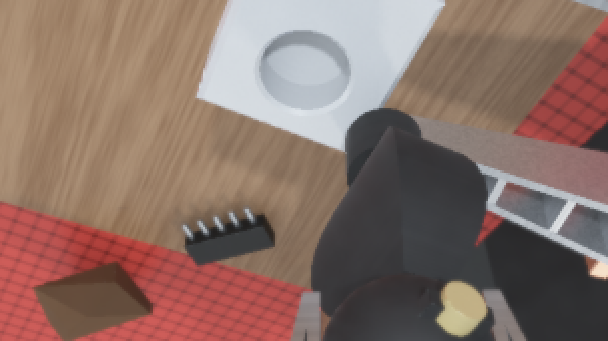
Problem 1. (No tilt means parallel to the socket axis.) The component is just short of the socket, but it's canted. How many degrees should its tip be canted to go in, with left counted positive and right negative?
-2°
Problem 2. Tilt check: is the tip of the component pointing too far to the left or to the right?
left
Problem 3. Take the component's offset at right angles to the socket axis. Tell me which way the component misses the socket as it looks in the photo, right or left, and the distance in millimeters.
Right, 18.1 millimeters
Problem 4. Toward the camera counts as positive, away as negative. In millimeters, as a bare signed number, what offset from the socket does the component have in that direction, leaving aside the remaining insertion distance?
-15.1
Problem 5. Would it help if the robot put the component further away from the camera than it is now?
No
